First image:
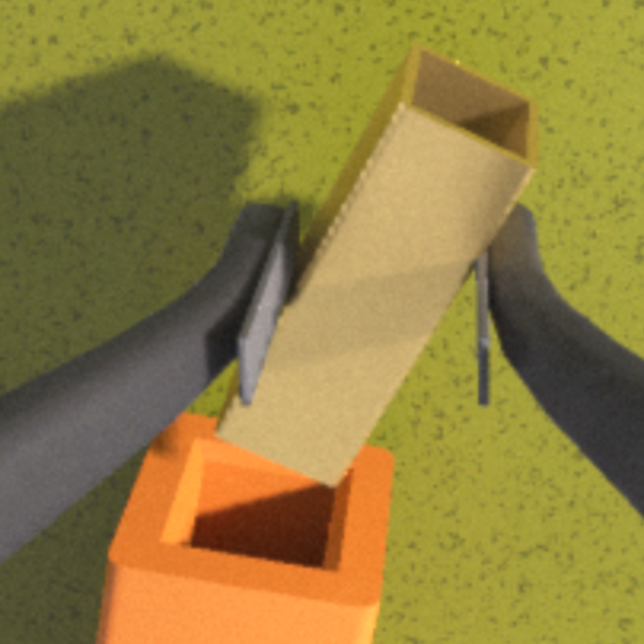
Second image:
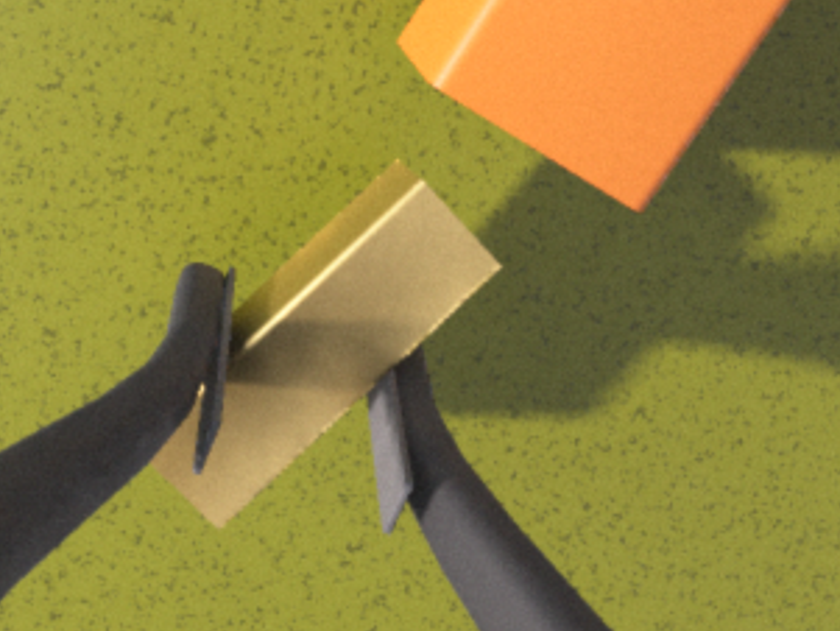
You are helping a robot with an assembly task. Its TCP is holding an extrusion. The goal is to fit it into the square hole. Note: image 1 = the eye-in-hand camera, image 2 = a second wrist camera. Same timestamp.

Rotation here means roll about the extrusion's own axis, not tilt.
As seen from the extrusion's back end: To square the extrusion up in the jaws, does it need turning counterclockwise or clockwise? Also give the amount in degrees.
3 degrees counterclockwise

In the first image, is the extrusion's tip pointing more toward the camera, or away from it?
Away

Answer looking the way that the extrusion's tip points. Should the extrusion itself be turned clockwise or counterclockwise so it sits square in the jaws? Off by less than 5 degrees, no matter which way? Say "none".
none

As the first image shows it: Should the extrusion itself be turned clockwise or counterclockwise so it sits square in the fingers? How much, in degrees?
3 degrees counterclockwise
